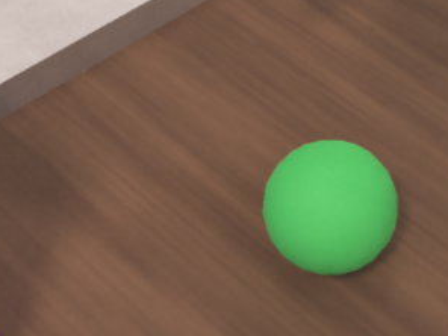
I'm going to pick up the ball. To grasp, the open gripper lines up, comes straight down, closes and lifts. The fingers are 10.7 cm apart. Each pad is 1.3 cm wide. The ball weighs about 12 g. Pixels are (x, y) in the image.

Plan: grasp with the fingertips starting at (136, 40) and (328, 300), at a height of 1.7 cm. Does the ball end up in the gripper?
No
